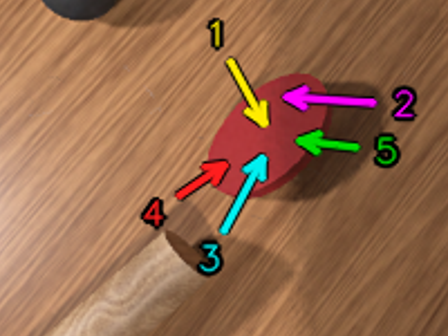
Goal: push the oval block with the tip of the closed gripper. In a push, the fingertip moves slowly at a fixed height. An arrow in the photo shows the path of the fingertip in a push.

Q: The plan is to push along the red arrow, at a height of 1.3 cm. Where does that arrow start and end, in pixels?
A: From (179, 195) to (224, 164)

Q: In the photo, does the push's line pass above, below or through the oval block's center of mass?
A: Through it

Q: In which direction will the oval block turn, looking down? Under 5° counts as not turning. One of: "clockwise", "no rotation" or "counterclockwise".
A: no rotation
